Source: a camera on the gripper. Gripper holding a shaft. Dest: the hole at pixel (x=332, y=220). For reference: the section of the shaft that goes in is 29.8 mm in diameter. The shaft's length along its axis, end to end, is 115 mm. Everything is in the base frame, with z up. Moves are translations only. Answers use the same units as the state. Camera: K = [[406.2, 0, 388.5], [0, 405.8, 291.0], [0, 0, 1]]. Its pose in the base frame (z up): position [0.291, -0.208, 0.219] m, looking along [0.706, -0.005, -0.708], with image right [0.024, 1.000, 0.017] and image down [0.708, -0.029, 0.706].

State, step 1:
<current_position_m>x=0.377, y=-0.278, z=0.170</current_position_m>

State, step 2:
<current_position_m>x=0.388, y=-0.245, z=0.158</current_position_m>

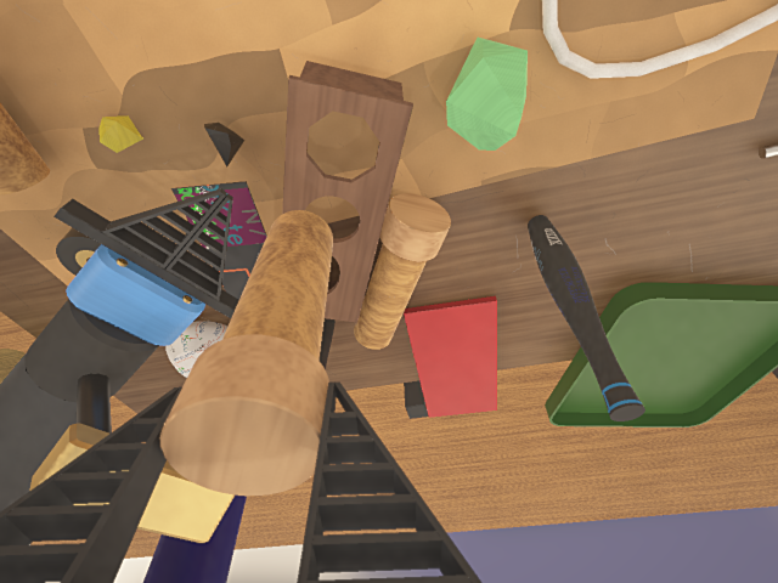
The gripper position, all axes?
x=0.388, y=-0.245, z=0.158
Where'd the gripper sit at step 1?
x=0.377, y=-0.278, z=0.170
